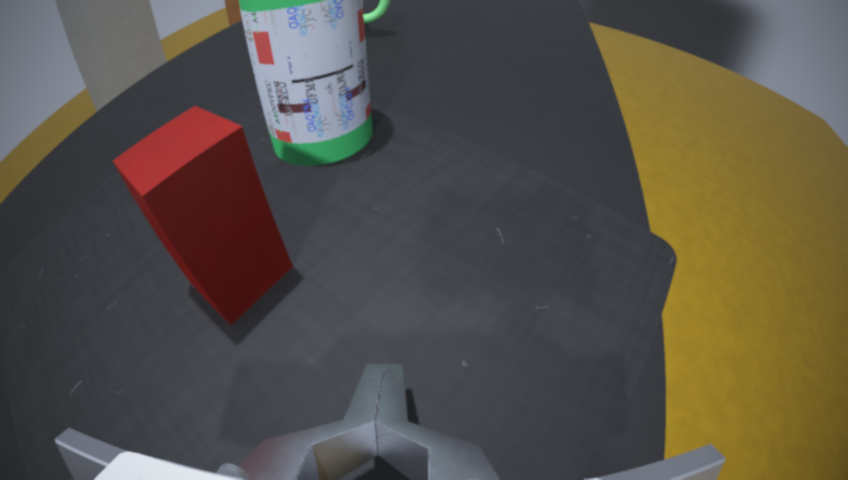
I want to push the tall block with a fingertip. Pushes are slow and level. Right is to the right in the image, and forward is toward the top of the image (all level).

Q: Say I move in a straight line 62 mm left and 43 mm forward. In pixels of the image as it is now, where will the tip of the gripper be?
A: (237, 264)

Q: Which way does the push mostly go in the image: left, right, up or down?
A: left

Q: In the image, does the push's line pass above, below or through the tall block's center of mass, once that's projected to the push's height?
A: Through it

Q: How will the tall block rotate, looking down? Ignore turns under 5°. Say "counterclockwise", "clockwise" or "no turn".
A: no turn

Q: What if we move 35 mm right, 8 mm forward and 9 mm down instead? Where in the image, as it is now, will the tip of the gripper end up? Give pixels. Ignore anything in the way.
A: (492, 366)

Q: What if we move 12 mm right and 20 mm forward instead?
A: (424, 322)

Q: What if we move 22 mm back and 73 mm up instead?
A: (319, 333)
